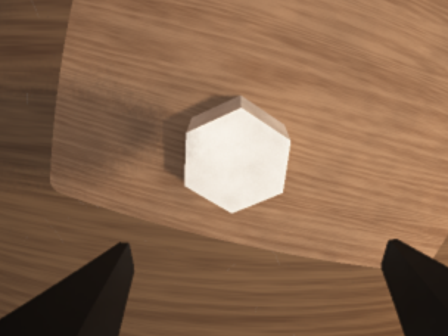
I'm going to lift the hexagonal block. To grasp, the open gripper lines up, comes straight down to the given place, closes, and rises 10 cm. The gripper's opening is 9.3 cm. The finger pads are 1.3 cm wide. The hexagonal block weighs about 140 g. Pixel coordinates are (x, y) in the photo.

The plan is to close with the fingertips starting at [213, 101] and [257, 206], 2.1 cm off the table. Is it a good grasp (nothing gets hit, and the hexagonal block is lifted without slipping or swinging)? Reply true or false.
true
